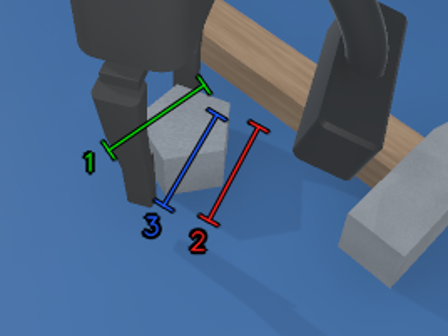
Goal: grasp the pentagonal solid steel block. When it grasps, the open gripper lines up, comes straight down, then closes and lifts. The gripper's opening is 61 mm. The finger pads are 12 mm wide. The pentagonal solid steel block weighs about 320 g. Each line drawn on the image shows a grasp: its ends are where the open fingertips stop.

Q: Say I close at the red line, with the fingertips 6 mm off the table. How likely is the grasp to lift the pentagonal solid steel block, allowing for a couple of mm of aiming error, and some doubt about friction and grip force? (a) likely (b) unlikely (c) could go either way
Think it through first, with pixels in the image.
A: Open fingertips: (208, 220) and (258, 126)
Way in: clear.
The fingers overlap it by 24 mm from their tips.
They only catch its edge, so the first finger pushes it aside.
Answer: b
